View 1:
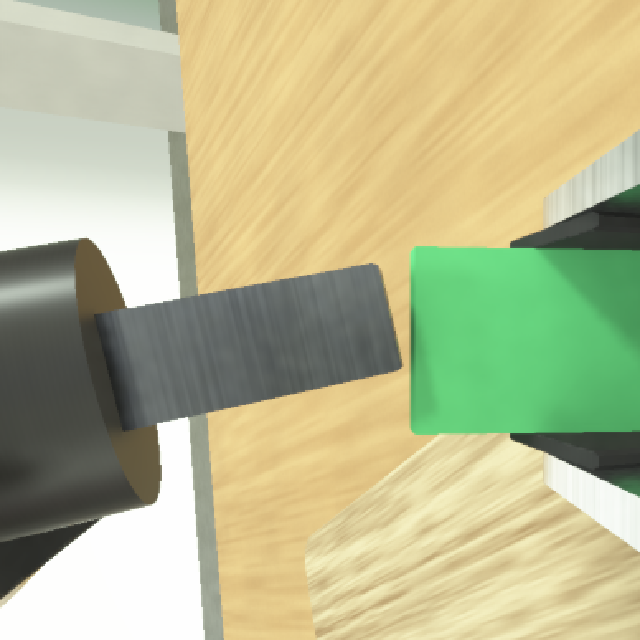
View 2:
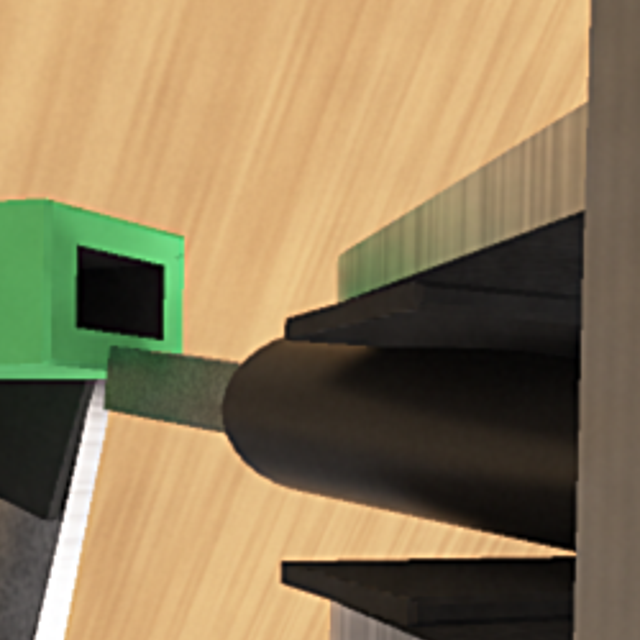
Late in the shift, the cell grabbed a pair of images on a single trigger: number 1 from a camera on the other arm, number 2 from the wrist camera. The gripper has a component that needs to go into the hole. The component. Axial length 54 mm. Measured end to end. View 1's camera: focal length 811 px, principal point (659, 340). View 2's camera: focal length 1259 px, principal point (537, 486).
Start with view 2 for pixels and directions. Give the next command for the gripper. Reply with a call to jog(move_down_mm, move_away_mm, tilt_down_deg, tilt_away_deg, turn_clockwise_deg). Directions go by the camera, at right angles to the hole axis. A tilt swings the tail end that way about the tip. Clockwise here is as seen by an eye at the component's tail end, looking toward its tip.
jog(-6.1, -1.1, -6, 13, 0)
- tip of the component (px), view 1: (391, 317)
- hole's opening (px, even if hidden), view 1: (419, 340)
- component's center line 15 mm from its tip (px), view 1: (173, 361)
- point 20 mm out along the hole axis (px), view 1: (158, 340)
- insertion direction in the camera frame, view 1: [0.99, 0.00, 0.15]
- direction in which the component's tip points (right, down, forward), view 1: [0.94, -0.22, 0.27]
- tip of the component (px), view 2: (151, 381)
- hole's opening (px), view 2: (122, 295)
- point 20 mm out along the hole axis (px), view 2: (371, 287)
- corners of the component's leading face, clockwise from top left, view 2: (109, 346), (196, 357), (190, 414), (102, 408)
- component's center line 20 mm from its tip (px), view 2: (357, 416)
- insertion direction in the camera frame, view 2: [-0.93, -0.03, 0.37]
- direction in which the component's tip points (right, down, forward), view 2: [-0.82, -0.16, 0.56]
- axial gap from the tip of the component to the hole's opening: 1.2 mm
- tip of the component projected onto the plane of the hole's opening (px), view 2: (137, 381)
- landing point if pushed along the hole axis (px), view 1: (408, 317)
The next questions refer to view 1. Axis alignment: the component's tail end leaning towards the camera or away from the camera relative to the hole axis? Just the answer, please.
towards
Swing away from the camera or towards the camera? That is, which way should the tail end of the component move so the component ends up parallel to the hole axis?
away
